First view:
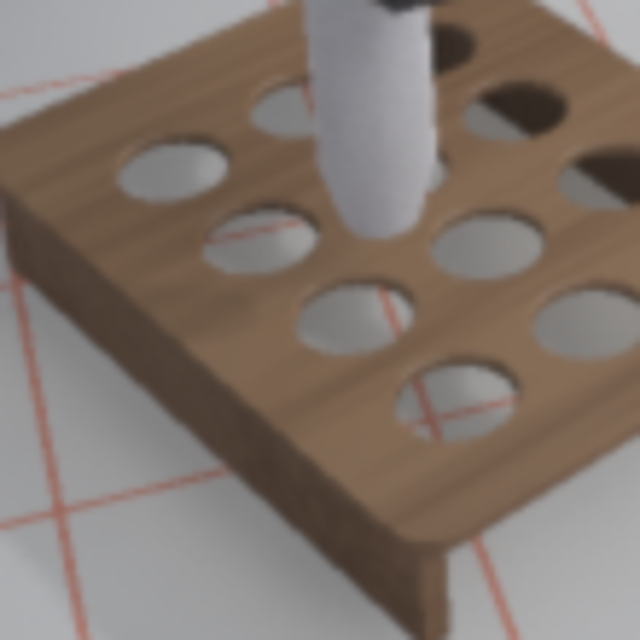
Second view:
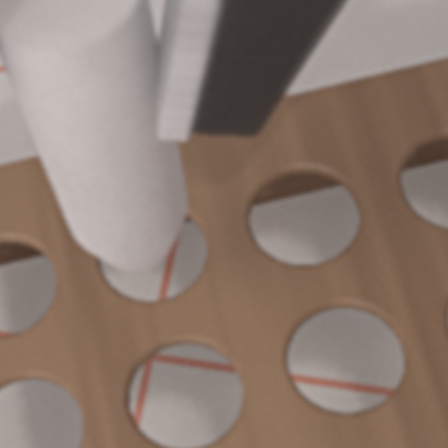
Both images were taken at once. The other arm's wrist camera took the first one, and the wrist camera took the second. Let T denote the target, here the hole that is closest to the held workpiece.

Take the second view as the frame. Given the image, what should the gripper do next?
Shift the held workpiece 1.3 mm to the right and 3.5 mm further from the camera. Then push it straight in.
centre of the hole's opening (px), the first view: (353, 312)
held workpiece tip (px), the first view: (381, 214)
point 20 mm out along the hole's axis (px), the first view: (339, 151)
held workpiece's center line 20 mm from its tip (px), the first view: (369, 48)
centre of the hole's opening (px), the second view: (152, 249)
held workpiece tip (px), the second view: (136, 236)
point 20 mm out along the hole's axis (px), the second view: (127, 161)
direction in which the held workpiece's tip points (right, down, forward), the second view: [0.14, 0.40, 0.91]
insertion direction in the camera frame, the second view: [0.14, 0.40, 0.91]
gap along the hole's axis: 11.1 mm
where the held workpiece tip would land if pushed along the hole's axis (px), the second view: (149, 280)
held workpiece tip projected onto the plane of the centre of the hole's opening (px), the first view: (388, 301)

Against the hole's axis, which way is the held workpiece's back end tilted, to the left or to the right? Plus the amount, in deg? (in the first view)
0°
